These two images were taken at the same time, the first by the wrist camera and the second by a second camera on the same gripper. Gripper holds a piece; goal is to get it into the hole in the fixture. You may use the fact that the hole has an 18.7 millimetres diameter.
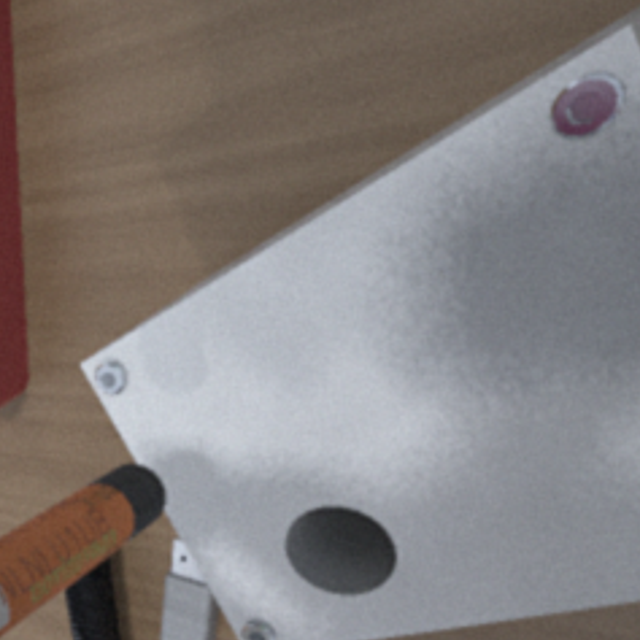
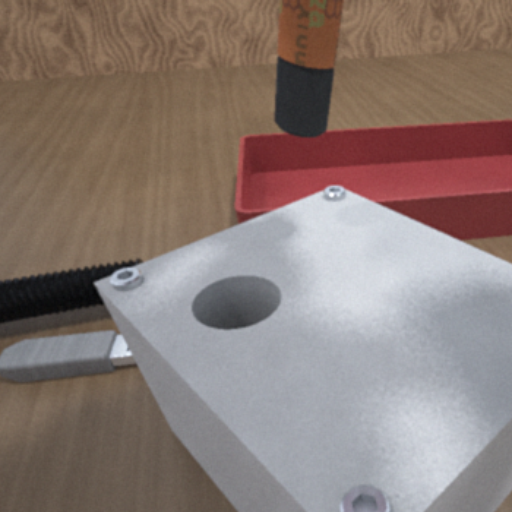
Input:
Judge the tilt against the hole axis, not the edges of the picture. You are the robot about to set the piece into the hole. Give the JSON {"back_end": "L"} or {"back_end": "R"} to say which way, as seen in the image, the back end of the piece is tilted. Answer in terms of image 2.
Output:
{"back_end": "R"}
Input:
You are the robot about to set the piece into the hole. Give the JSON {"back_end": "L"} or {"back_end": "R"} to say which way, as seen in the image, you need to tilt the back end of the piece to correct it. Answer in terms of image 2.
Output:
{"back_end": "L"}
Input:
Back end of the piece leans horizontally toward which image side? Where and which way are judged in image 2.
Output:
Right
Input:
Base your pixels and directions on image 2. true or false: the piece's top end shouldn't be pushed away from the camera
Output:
false
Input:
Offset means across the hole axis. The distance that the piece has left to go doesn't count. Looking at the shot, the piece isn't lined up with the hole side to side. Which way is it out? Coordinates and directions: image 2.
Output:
Right
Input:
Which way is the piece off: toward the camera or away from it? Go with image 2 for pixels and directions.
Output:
Away from the camera, 26 mm.
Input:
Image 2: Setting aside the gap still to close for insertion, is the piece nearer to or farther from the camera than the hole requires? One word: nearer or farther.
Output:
farther
